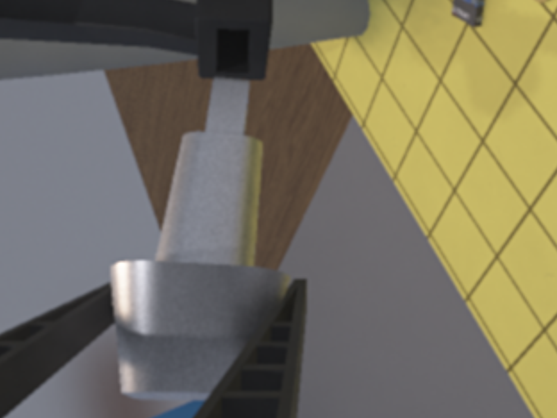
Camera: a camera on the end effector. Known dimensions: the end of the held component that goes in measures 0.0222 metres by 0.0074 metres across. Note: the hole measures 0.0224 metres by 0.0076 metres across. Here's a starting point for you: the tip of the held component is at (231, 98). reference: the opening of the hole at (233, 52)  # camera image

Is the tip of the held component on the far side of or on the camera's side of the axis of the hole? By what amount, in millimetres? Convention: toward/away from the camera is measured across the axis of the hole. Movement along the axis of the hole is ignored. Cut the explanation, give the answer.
0 mm
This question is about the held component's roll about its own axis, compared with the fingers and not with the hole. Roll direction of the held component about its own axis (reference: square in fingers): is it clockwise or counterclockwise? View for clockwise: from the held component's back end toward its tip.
clockwise
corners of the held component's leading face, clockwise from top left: (214, 77), (248, 80), (245, 117), (215, 114)
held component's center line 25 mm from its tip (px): (215, 207)
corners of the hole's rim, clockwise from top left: (215, 28), (252, 30), (248, 73), (216, 72)
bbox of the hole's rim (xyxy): [215, 28, 252, 73]
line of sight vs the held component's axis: 67.2°
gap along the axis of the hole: 12 mm
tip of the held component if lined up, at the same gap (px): (231, 98)
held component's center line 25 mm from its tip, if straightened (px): (227, 207)
